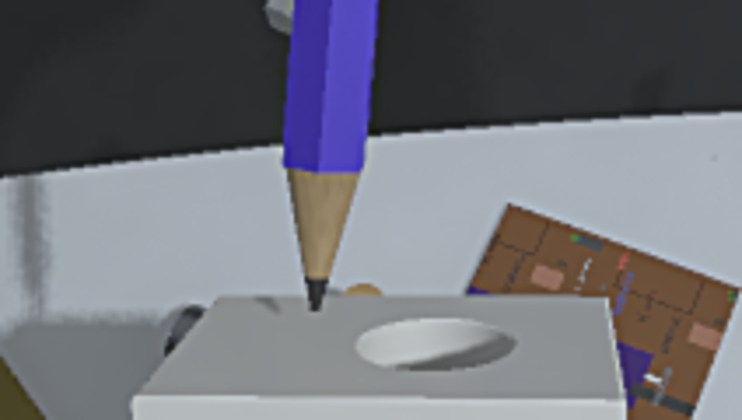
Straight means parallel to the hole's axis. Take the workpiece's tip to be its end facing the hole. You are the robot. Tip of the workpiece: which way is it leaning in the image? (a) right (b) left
b
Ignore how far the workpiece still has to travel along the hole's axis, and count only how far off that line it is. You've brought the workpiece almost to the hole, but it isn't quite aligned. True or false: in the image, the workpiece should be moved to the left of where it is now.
False
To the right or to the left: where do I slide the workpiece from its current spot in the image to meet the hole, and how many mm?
To the right, 11 mm
